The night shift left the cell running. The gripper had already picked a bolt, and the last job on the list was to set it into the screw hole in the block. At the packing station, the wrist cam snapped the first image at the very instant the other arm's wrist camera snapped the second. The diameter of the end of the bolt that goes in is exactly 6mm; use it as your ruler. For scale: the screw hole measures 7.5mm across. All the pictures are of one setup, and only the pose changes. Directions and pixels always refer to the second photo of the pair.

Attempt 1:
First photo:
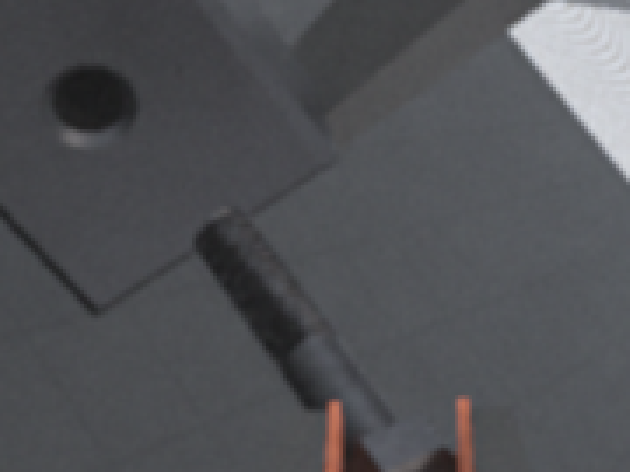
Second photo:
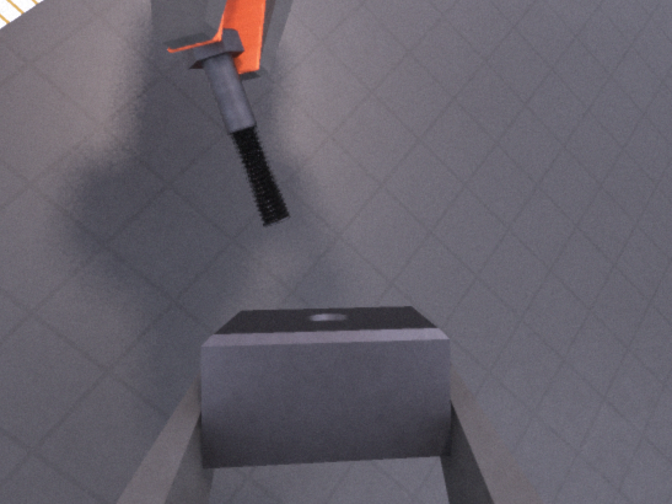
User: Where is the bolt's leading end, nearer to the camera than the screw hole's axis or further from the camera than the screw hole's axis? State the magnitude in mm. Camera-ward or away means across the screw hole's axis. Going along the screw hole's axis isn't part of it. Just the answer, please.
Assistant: 7.1 mm nearer
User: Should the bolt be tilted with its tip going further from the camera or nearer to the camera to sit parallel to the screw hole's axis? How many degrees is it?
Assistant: 10.7° nearer
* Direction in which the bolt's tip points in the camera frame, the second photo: [0.31, 0.92, 0.23]

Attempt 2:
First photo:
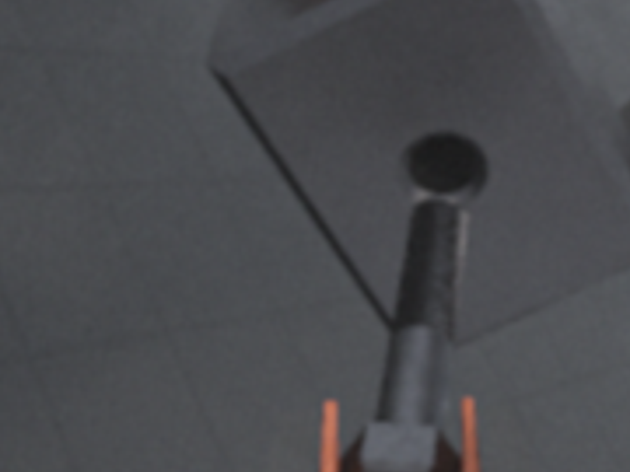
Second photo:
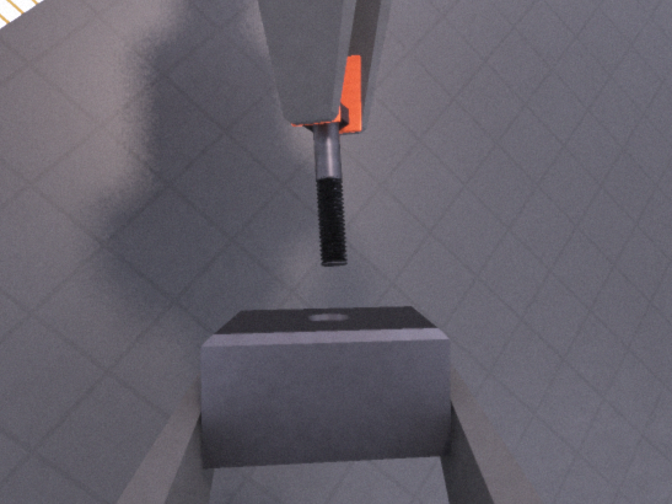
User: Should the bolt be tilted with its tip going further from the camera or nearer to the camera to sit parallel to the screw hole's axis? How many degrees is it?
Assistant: 9.6° further
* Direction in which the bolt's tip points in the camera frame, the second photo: [0.07, 0.99, -0.15]

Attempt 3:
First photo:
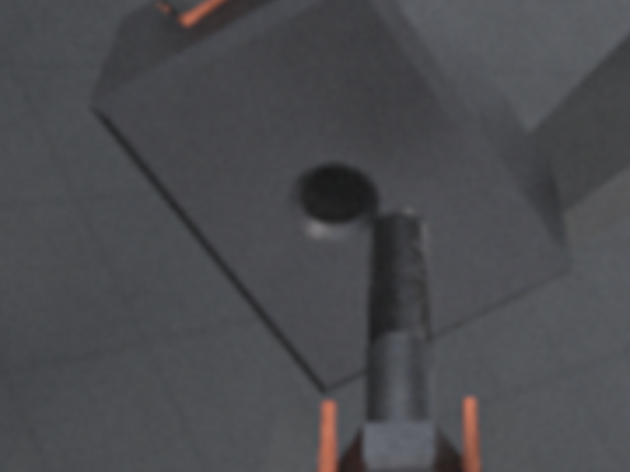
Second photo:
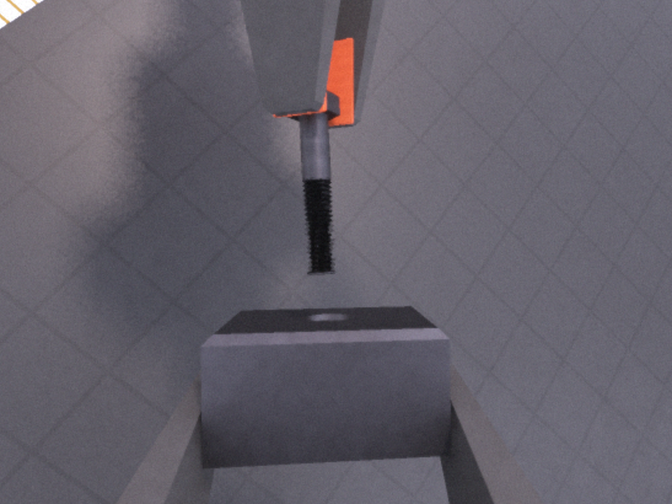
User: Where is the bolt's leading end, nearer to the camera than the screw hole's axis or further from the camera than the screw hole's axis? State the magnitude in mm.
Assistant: 7.3 mm nearer
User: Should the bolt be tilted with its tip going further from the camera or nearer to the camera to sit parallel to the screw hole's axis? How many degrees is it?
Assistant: 1.6° further
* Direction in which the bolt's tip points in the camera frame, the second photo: [0.05, 1.00, -0.02]

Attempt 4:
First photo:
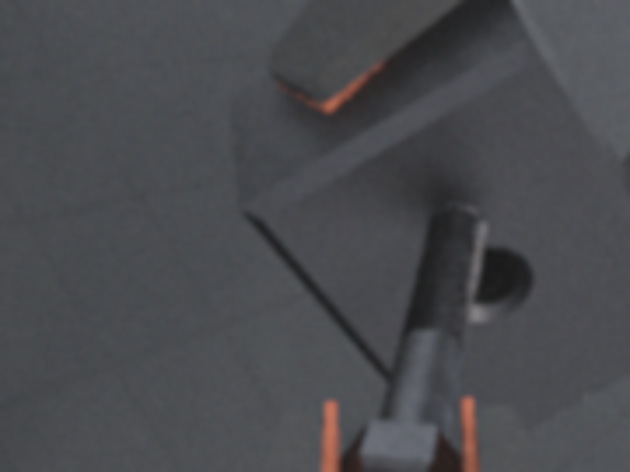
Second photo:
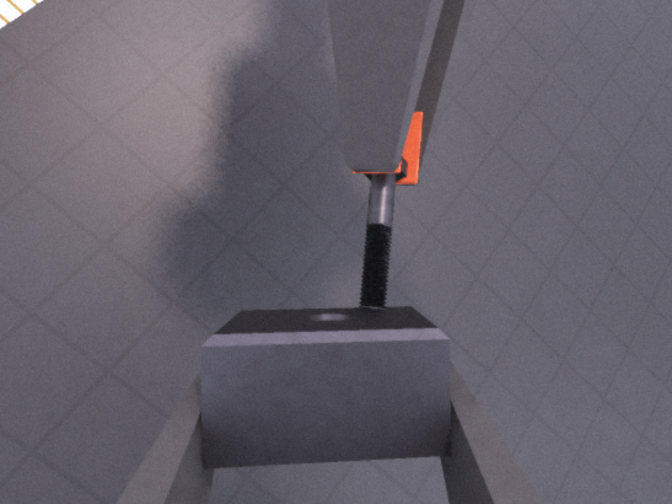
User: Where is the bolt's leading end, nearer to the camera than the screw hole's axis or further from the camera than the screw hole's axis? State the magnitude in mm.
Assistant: 1.1 mm nearer
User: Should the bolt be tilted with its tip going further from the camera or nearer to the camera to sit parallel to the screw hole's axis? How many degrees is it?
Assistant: 16.7° further
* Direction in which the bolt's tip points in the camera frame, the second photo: [-0.09, 0.96, -0.28]

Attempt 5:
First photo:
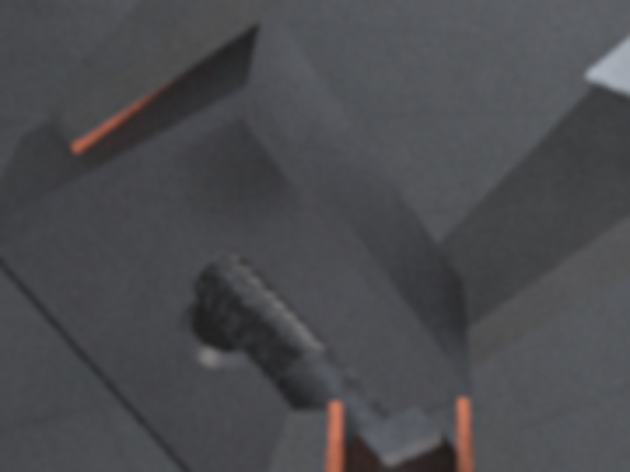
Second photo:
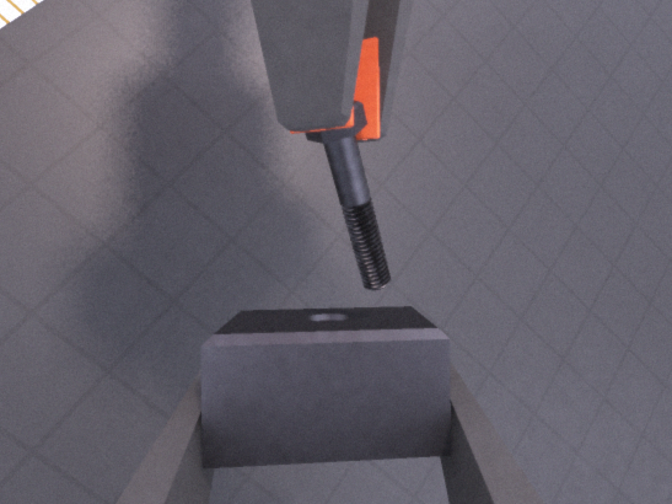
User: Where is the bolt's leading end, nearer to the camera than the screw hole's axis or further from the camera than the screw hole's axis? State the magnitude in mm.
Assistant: 6.7 mm nearer
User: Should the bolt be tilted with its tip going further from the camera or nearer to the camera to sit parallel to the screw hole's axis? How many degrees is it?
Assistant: 27.9° nearer
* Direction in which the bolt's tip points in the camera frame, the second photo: [0.22, 0.85, 0.47]

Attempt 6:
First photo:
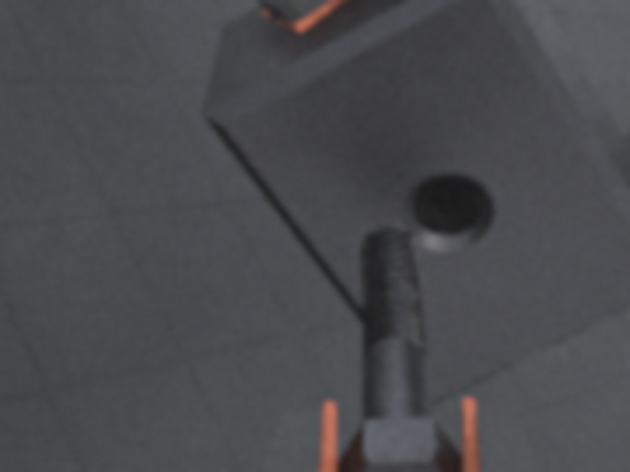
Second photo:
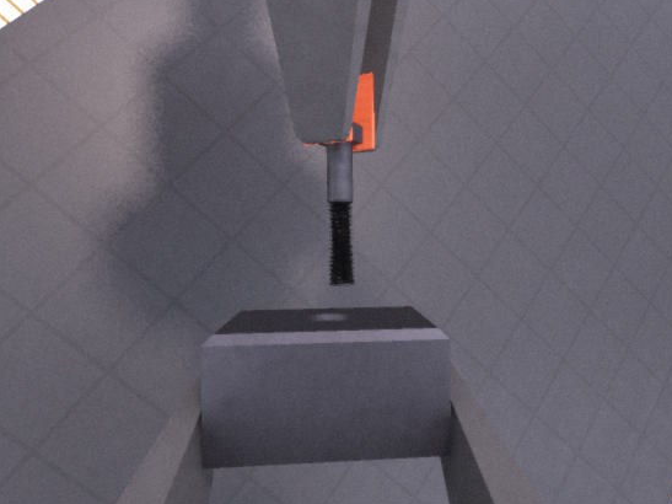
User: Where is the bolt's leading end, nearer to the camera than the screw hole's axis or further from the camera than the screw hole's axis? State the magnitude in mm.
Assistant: 5.3 mm further
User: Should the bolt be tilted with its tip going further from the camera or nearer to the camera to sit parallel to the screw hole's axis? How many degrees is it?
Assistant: 0.7° nearer
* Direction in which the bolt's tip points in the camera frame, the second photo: [0.02, 1.00, 0.02]
